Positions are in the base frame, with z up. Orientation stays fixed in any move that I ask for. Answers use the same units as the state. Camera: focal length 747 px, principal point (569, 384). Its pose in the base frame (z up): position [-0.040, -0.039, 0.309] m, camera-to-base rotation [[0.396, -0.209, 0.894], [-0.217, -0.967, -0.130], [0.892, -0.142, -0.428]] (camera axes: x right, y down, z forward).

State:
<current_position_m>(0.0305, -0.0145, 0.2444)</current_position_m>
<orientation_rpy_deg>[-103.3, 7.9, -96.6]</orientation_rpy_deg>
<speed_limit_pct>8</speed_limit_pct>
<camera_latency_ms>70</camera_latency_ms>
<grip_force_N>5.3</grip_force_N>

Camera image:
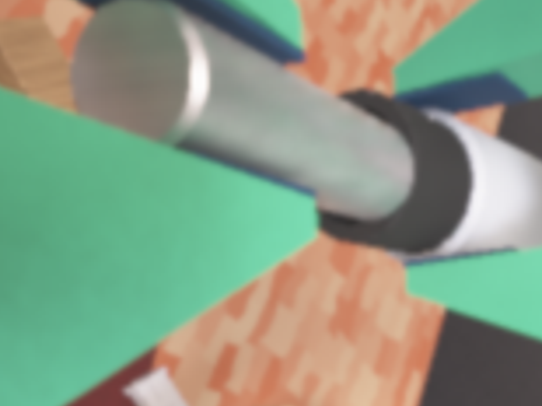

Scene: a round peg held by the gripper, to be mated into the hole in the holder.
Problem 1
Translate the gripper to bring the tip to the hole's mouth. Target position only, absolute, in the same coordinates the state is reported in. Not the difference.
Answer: (0.0324, -0.0124, 0.2399)
